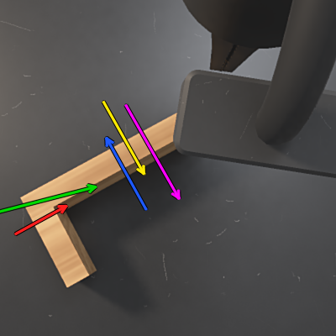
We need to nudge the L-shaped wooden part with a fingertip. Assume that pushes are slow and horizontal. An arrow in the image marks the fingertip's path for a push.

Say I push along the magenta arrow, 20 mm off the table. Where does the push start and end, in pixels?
From (126, 105) to (178, 198)

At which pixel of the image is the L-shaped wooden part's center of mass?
(110, 181)

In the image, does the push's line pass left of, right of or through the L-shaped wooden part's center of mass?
Right of it

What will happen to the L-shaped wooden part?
It slides, and turns clockwise by about 40° (seen from above).
